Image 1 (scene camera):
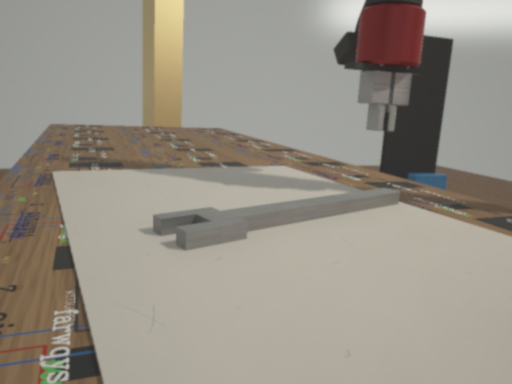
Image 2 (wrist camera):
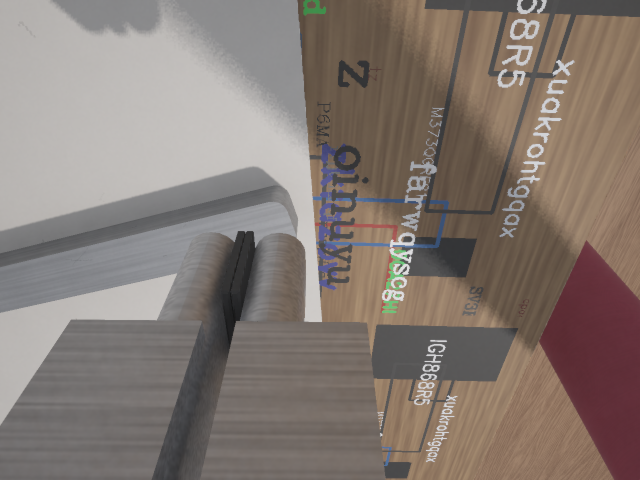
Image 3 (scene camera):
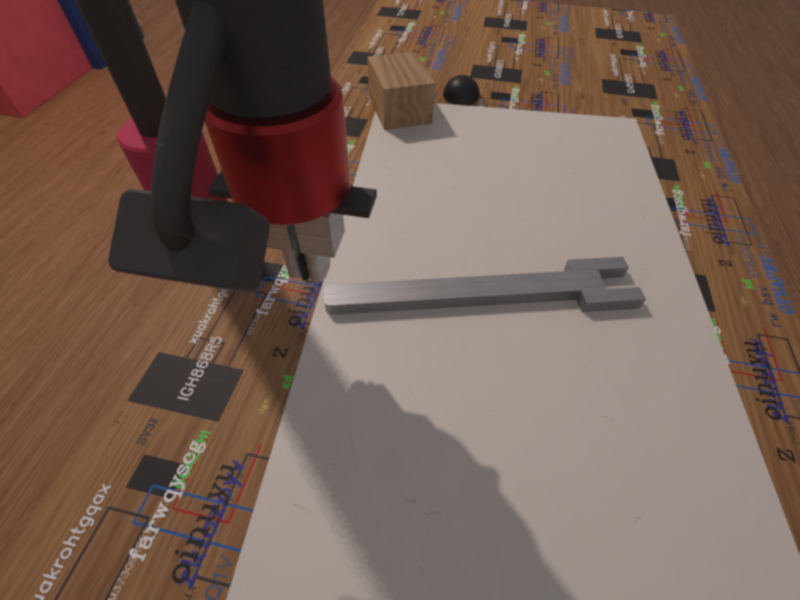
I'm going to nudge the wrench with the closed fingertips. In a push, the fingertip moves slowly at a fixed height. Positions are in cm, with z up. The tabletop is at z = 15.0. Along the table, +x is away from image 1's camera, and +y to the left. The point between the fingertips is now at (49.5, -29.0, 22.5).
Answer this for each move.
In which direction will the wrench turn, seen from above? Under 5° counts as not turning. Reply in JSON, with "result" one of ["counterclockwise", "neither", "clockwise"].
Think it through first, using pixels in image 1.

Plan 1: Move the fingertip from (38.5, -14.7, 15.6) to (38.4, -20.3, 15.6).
Center of mass: (293, 211)
Path: (244, 208) to (308, 212)
Looking along the push, its line passes 0.3 cm left of the center of mass.
That leaves almost no lever to turn it.
Answer: {"result": "neither"}
